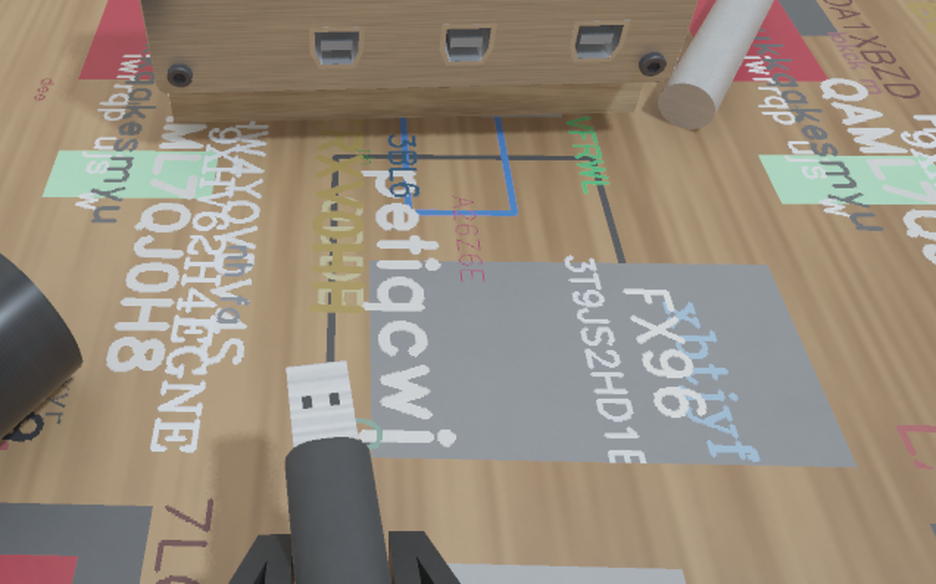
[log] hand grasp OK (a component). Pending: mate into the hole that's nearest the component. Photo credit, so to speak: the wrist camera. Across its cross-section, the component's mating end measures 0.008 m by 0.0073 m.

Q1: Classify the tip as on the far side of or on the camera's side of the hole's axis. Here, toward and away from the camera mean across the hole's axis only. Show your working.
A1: Tip at (316, 377), hole at (336, 48)
Gap along the axis ≈ 76.2 mm
Pushed straight in, it lands at (313, 43)
Its miss has a component of 5.2 px towards the camera
Scale that way ≈ 4.06 px/mm
Offset = 5.2 / 4.06 = 1.3 mm
Answer: camera's side
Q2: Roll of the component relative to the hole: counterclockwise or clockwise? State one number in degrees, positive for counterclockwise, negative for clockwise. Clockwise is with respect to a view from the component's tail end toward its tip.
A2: 1
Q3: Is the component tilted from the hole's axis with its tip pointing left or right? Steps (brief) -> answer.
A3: Tip at (316, 377)
20 mm back along its center line: (335, 523)
If it were straight, that would be at (318, 525)
The difference has a component of 16.8 px right
At about 8.43 px/mm, that's 16.8 / 8.43 = 2.0 mm
Its tail end leans asin(2.0 / 20) = 6° that way, so its tip points left
Answer: left
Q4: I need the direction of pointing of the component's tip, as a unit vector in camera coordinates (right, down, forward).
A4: [-0.11, -0.69, 0.72]
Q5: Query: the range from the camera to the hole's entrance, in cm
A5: 17.3 cm
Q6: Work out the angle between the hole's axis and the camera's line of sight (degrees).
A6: 36°
